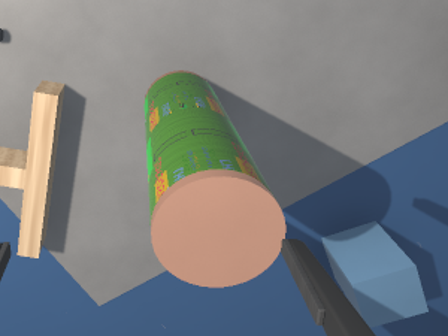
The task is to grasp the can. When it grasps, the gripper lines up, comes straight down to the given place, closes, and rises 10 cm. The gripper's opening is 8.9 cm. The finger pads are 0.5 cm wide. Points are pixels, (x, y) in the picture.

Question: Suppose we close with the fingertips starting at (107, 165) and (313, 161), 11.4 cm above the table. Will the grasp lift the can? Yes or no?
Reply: No
